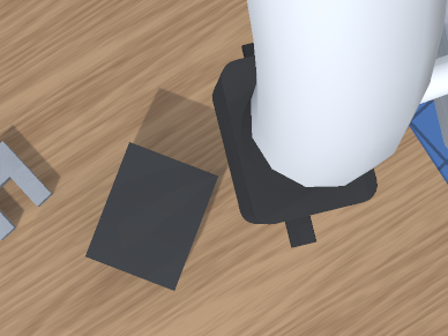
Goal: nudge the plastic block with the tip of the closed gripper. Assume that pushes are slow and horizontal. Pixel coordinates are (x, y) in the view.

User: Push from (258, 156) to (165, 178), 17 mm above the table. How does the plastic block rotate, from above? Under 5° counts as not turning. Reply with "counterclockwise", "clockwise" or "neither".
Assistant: counterclockwise

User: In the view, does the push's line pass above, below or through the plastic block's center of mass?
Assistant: Above it

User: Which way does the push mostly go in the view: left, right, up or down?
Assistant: left
